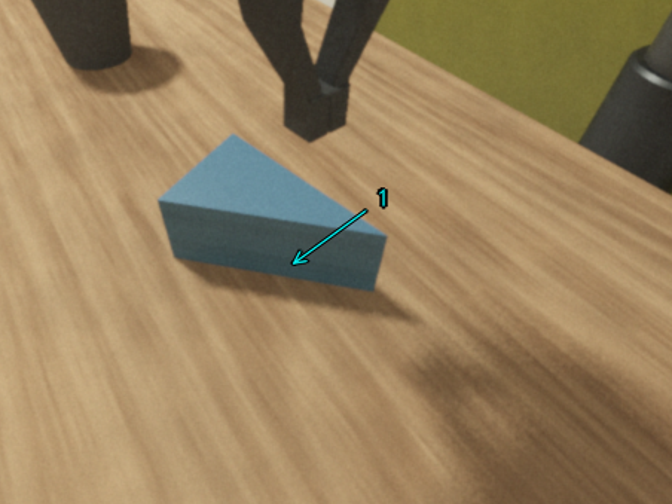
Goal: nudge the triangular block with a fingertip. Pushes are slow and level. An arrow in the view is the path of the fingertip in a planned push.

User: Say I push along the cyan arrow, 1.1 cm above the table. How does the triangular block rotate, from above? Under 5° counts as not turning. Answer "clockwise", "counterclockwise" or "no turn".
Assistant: clockwise
